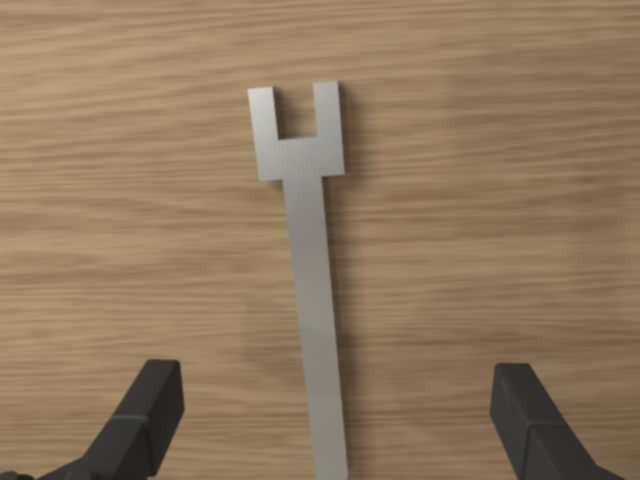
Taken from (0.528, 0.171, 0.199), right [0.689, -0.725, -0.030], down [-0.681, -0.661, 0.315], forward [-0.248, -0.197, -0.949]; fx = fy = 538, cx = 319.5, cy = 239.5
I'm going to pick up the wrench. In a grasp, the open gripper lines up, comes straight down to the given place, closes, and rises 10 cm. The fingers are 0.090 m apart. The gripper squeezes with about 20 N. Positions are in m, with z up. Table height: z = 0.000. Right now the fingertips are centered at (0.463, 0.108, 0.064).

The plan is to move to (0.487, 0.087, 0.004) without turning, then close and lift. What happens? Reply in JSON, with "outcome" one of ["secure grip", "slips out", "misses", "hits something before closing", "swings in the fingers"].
{"outcome": "hits something before closing"}

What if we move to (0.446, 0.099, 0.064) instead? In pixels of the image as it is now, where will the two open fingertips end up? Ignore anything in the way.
(171, 437) and (468, 442)

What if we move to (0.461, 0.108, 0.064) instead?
(179, 389) and (486, 393)
